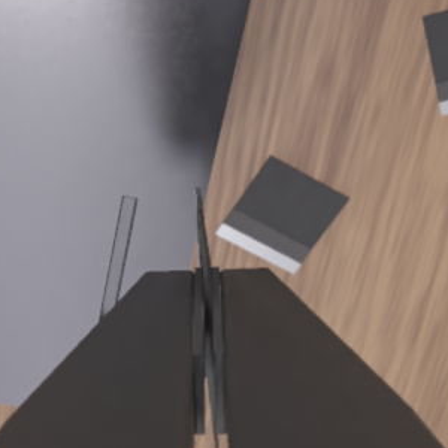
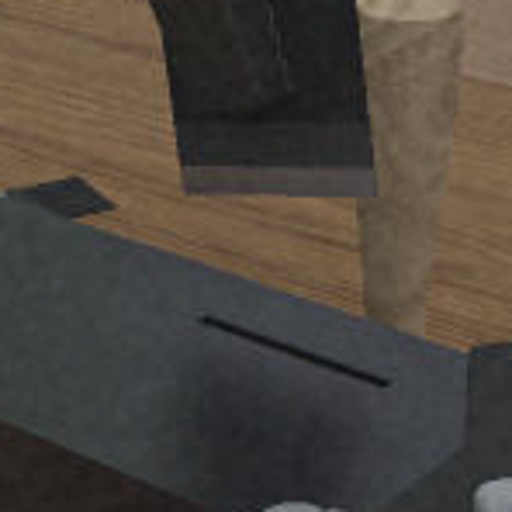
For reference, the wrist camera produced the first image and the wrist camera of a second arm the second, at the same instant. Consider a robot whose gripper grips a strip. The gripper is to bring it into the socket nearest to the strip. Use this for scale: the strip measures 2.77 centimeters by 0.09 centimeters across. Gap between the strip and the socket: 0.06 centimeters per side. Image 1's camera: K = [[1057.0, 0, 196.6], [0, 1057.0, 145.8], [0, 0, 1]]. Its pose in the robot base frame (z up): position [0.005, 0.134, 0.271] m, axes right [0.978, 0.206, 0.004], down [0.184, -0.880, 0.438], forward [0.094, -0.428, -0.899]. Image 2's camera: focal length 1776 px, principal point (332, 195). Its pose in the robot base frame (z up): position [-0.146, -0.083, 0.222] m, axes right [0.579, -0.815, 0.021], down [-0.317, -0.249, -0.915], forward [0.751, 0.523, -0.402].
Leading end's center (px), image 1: (201, 269)
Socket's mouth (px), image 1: (116, 269)
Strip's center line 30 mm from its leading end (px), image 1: (213, 359)
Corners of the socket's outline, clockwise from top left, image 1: (123, 197), (136, 199), (109, 337), (97, 335)
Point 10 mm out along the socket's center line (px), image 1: (112, 302)
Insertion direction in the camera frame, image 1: [0.00, -0.44, 0.90]
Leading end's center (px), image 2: (279, 195)
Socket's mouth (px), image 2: (291, 349)
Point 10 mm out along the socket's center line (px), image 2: (292, 277)
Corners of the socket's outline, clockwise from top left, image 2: (195, 319), (206, 313), (392, 379), (383, 387)
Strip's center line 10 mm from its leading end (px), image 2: (269, 122)
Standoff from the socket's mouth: 13.6 mm
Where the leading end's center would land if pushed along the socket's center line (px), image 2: (278, 287)
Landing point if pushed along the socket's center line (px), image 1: (200, 226)
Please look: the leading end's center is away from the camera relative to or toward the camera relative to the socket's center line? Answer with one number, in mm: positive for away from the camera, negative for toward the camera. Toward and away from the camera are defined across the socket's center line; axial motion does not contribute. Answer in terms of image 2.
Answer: 17.0
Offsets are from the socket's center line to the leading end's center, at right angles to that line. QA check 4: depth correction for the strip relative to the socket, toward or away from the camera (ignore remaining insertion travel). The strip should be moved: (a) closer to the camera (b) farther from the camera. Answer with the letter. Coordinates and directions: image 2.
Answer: a
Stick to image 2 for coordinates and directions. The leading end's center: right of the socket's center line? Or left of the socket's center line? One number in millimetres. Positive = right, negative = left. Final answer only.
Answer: -1.8
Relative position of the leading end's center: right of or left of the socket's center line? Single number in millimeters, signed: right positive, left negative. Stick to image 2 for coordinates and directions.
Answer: -1.8
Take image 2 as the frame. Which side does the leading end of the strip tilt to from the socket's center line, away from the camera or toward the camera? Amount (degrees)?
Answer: Toward, 6°
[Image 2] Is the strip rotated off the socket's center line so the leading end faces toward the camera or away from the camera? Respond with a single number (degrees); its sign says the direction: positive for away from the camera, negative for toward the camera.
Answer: -6
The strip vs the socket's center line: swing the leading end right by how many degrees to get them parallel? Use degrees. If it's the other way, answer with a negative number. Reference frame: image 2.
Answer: -7
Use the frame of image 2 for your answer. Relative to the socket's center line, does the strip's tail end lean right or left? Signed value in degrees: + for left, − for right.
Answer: 7
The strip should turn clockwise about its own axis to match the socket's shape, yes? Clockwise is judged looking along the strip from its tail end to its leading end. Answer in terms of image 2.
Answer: Yes
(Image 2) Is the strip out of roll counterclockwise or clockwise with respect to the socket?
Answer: Counterclockwise
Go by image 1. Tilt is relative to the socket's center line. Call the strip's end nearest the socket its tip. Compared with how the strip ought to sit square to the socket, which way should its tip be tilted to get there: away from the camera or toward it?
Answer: Toward it
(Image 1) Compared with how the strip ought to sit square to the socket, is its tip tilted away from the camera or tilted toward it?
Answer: Away from the camera
